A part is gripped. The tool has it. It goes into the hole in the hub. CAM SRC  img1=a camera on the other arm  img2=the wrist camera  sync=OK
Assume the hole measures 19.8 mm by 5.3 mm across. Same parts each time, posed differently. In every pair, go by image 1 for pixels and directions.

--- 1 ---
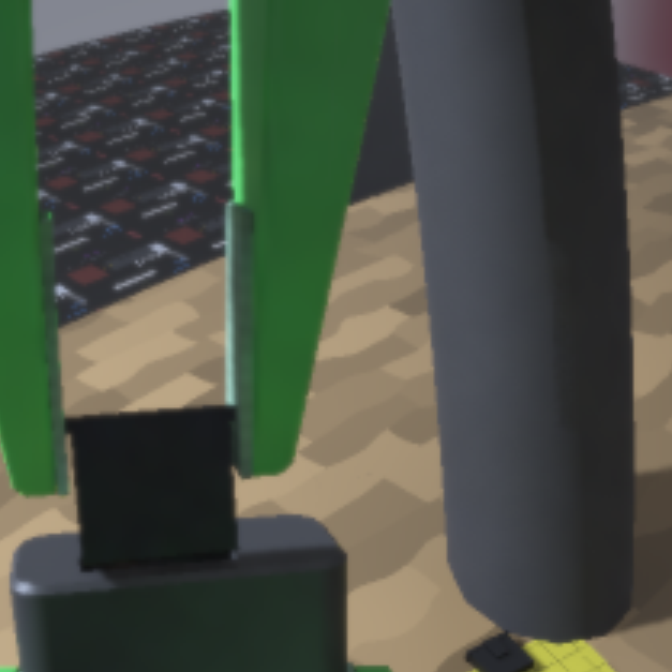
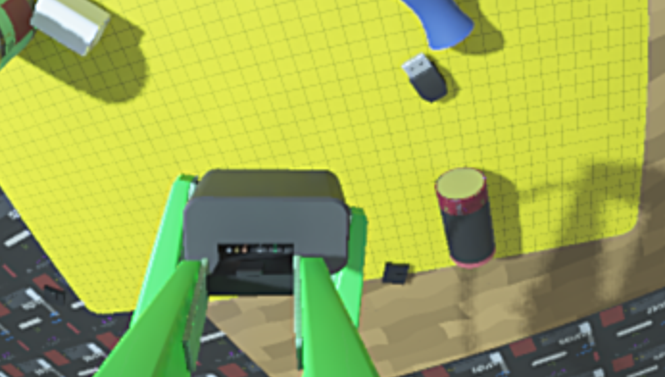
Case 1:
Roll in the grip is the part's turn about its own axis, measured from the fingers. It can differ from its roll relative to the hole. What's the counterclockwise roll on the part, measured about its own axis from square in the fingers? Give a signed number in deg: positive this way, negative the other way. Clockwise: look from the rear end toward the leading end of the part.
0

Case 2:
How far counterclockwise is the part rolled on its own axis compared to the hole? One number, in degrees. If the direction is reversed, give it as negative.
2

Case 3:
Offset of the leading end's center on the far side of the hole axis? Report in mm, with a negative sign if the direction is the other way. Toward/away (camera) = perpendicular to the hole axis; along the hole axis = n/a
-3.6

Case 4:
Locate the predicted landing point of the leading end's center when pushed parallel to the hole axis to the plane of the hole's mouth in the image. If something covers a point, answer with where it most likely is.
(160, 568)

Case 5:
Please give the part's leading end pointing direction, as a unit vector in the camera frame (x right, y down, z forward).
[0.06, 0.98, 0.17]

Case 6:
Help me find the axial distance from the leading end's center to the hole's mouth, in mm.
1.6 mm

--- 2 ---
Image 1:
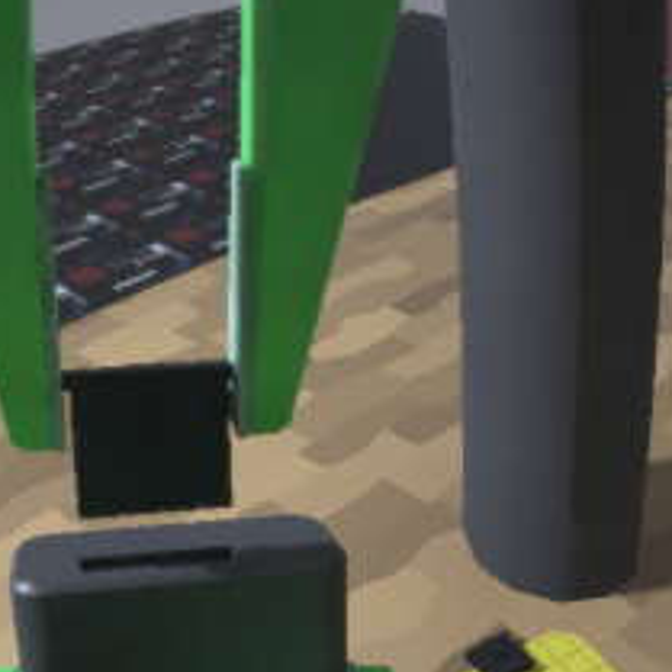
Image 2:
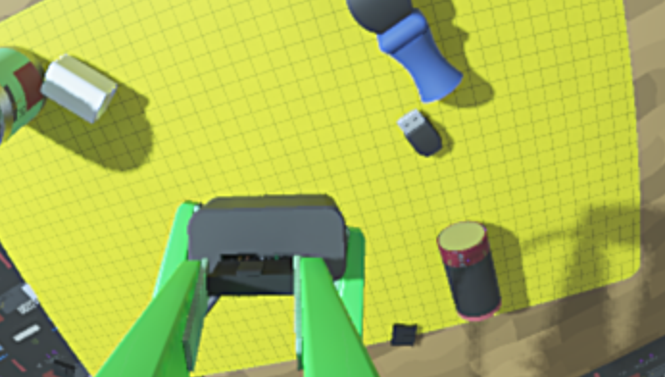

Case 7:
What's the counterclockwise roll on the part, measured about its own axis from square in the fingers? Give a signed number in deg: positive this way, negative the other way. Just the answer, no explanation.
0

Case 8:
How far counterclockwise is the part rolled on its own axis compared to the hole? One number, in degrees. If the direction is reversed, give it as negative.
0

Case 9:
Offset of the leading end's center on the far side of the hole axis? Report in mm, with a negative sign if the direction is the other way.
0.0

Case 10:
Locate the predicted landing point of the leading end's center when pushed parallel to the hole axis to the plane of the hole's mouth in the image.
(157, 558)

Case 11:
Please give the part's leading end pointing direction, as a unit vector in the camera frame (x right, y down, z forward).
[0.02, 0.94, 0.33]

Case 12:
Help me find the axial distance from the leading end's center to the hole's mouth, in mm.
6.5 mm
